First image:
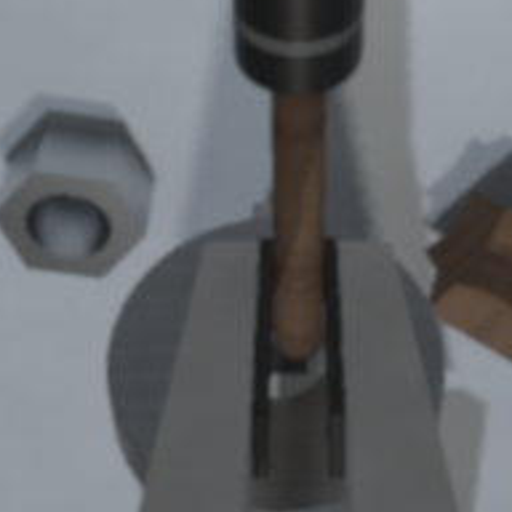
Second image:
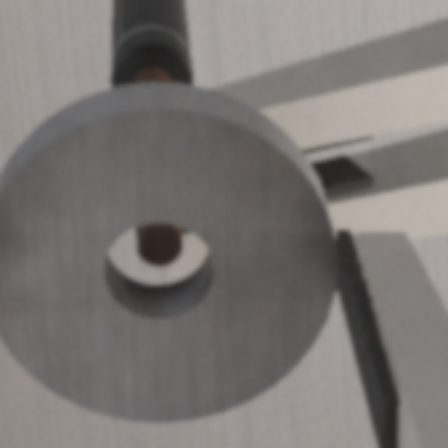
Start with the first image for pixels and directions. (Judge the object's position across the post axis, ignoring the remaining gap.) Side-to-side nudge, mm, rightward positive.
2.9 mm
